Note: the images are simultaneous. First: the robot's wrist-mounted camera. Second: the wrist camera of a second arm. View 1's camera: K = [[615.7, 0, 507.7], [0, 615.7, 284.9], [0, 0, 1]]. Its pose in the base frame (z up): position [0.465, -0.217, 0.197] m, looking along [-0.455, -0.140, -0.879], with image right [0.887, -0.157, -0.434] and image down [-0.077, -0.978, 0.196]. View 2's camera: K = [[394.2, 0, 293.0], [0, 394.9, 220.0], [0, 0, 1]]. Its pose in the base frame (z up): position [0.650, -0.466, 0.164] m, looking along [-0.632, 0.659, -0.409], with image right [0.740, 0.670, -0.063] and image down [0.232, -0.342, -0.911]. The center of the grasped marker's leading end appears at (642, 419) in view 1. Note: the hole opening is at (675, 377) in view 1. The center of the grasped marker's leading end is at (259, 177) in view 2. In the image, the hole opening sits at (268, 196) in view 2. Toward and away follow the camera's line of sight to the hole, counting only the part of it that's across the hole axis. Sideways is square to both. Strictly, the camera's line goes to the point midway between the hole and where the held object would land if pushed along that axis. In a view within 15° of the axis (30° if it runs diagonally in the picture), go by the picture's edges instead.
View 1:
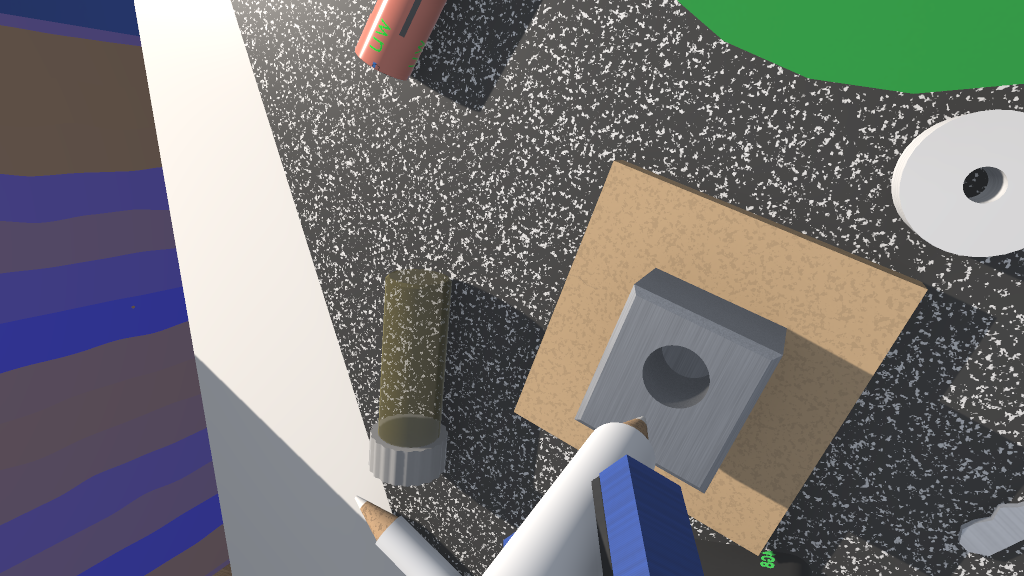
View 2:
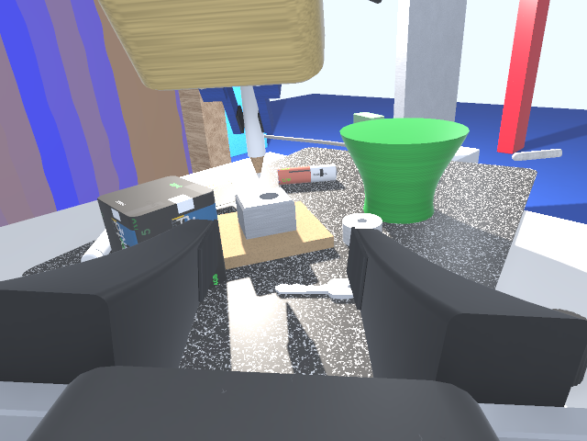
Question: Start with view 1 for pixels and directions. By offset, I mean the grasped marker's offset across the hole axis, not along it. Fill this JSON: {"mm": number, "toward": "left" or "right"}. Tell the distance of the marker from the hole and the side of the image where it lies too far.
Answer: {"mm": 1.2, "toward": "left"}

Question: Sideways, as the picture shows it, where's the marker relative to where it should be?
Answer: Too far left

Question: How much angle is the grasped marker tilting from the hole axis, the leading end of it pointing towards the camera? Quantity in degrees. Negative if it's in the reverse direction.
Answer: 0

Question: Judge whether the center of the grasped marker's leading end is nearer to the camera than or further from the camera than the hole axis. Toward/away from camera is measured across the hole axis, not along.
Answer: Further

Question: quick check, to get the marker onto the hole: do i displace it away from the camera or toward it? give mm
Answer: toward the camera, 6.2 mm
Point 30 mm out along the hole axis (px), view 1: (645, 427)
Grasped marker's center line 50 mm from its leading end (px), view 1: (562, 548)
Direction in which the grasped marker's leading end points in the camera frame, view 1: [0.43, -0.20, 0.88]
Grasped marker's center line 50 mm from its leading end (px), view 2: (252, 112)
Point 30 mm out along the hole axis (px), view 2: (265, 159)
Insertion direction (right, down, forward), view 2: [0.06, 0.91, 0.41]
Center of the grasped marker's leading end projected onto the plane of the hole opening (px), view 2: (261, 196)
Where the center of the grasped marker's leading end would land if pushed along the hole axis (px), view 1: (658, 394)
